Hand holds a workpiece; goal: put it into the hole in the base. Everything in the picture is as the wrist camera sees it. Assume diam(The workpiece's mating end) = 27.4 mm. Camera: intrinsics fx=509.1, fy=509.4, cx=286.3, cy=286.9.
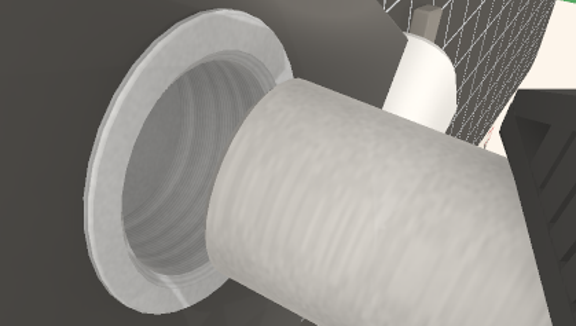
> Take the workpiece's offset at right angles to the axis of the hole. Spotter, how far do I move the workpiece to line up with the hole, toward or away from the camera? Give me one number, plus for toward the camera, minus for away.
+3 mm
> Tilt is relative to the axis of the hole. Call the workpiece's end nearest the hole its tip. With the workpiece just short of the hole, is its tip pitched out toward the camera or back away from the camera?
Out toward the camera
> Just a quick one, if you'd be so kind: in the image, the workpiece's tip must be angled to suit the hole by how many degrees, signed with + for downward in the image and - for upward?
+2°
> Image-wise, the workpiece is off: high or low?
High
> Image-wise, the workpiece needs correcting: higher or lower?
Lower
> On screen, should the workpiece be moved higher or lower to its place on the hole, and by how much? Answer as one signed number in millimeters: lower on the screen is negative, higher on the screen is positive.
-2 mm
